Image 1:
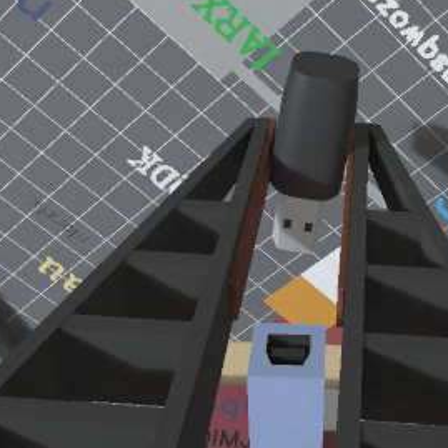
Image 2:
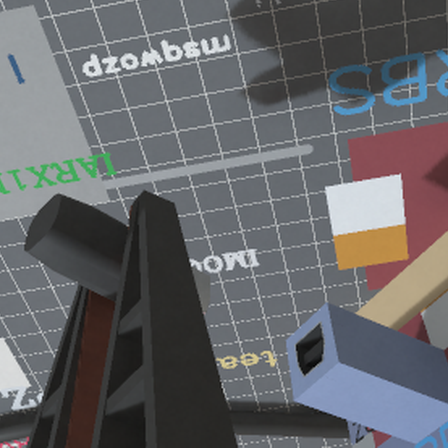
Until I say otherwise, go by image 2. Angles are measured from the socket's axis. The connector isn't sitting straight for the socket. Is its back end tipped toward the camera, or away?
Toward
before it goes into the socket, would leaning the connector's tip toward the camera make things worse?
no
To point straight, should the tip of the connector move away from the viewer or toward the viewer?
toward
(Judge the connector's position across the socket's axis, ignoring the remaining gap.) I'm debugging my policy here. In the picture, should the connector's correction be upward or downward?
Downward
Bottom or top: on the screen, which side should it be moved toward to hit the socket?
bottom
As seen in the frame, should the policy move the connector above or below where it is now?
Below
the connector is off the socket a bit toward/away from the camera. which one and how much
toward, 1.2 mm
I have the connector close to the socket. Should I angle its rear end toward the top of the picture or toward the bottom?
Bottom
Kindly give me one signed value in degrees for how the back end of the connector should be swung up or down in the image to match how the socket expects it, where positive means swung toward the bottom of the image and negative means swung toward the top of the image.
+6°
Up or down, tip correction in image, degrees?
Up 6°
